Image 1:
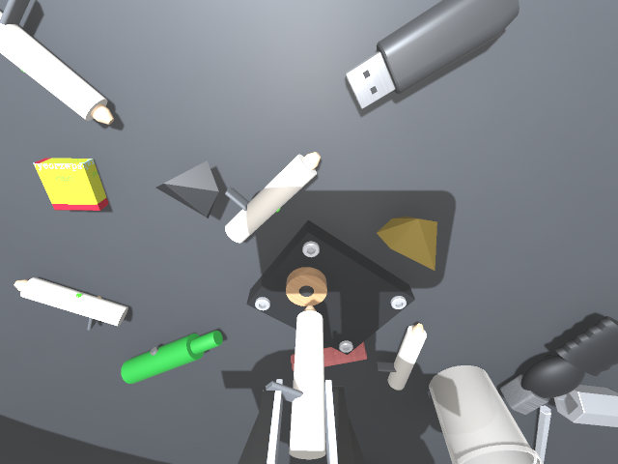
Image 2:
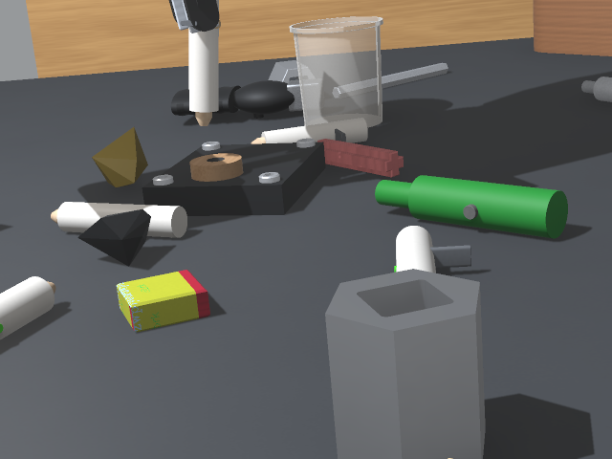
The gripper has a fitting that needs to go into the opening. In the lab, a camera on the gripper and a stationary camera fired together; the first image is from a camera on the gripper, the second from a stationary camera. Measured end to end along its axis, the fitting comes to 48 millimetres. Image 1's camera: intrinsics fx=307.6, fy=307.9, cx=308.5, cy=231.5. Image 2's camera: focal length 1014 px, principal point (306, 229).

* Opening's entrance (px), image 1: (306, 291)
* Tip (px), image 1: (310, 307)
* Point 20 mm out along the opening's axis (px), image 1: (305, 328)
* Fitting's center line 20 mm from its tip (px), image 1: (309, 355)
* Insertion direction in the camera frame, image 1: [0.00, -0.52, 0.86]
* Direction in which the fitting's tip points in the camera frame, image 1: [0.02, -0.61, 0.79]
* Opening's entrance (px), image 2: (215, 159)
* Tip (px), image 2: (203, 125)
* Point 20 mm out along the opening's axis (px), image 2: (208, 101)
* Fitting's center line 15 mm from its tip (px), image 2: (203, 81)
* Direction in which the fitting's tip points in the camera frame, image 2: [-0.03, 0.96, 0.27]
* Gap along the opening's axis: 11.9 mm
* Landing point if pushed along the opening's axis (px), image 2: (207, 159)
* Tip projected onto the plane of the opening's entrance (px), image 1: (310, 287)
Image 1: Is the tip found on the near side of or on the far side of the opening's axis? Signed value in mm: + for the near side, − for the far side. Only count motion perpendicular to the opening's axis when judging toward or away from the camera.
+2.3
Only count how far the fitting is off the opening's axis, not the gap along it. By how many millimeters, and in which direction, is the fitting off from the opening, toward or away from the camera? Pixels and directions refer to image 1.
2.3 mm toward the camera
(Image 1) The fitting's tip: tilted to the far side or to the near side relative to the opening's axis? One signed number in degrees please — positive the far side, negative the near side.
-7
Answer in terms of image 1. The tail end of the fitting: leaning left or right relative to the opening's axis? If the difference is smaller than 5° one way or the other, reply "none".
none
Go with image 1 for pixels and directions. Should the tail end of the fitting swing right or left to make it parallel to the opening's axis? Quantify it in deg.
Right, 1°
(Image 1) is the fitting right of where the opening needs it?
yes
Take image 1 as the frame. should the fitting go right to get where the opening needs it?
no
